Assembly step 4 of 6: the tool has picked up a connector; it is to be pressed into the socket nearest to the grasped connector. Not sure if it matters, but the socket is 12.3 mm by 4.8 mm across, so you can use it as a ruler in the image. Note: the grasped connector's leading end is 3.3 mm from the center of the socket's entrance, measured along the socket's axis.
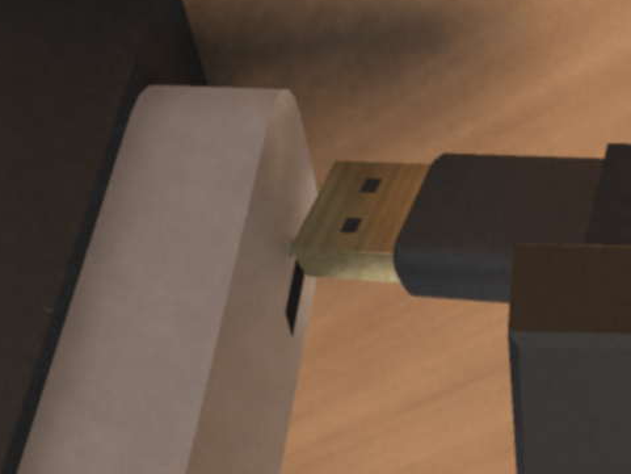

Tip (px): (320, 217)
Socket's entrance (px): (298, 277)
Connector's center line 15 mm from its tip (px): (452, 224)
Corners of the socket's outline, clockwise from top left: (303, 217), (310, 245), (292, 339), (284, 312)
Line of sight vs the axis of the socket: 77°
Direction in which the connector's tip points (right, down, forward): [-0.93, -0.05, 0.36]
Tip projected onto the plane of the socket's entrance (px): (288, 216)
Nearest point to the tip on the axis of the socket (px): (329, 278)
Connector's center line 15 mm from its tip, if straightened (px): (467, 222)
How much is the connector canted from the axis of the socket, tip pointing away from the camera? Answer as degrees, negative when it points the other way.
20
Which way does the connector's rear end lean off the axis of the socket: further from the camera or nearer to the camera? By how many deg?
20° nearer
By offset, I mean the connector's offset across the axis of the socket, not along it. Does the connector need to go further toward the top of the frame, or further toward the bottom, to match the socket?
Further toward the bottom
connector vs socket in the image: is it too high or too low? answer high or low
high
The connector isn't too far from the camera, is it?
No, it isn't.
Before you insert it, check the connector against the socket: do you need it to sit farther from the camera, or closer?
Farther
